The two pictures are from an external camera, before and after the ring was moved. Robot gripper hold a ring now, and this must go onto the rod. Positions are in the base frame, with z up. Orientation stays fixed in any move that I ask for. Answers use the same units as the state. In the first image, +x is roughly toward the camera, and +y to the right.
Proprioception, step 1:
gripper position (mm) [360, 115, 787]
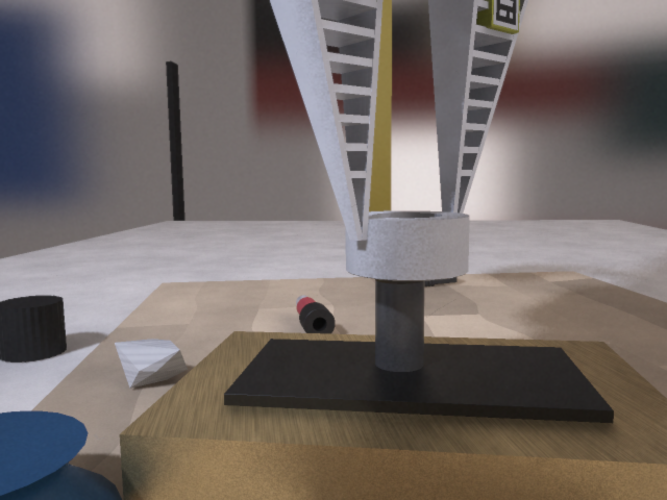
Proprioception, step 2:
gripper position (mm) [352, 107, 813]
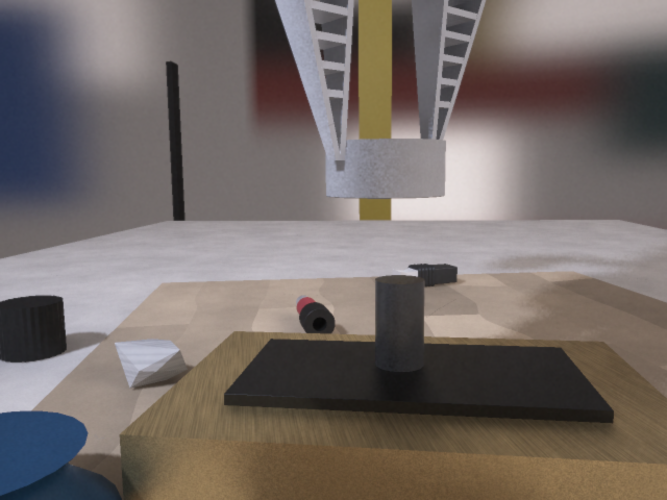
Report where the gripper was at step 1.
[360, 115, 787]
